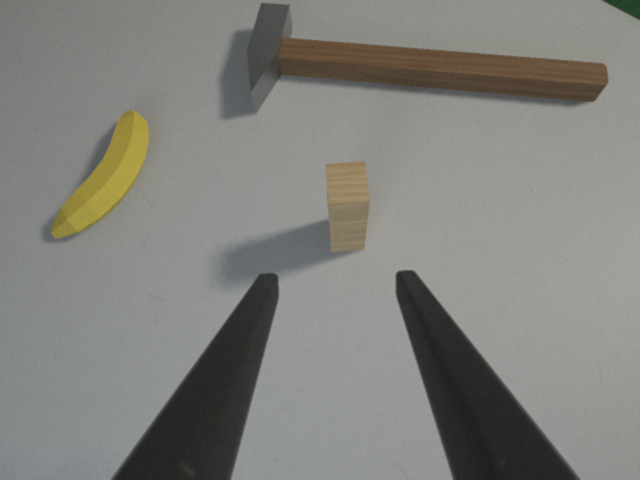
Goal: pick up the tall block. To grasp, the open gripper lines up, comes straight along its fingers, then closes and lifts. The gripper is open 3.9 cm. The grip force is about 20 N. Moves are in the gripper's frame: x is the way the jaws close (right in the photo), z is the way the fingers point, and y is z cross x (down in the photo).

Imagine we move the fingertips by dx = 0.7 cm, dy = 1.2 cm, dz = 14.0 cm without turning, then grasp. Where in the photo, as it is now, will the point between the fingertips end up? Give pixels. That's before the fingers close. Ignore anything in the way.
(345, 221)

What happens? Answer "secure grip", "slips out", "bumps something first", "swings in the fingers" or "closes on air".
secure grip
